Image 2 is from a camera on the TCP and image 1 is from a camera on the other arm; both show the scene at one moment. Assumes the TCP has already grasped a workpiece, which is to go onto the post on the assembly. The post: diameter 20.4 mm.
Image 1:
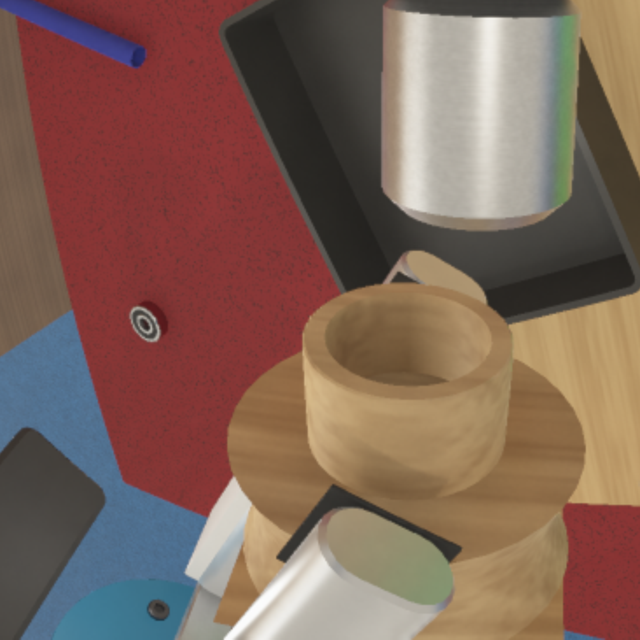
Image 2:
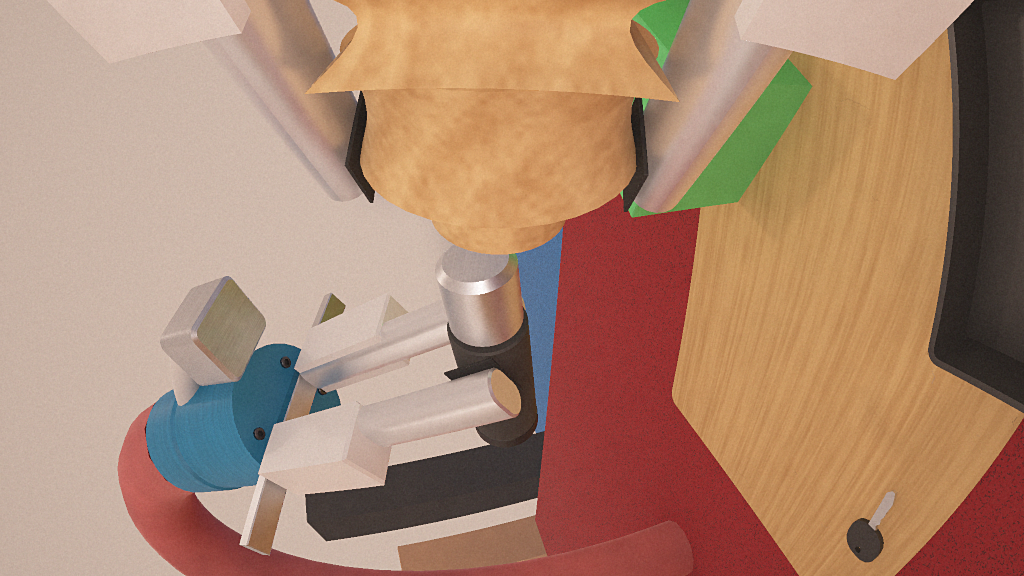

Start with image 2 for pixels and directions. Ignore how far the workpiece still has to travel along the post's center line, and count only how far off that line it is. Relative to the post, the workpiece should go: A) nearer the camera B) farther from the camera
B
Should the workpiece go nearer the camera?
No
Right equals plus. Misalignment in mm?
6.7 mm
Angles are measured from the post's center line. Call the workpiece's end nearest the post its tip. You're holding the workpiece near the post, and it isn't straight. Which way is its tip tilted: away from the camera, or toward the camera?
away
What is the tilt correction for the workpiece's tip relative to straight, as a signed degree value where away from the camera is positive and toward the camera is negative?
-4°
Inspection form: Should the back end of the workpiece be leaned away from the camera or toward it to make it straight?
The back end should be leaned 4° away from the camera.
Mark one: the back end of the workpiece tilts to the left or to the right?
right
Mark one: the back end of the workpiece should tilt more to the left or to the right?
left
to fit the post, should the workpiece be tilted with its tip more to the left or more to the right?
right
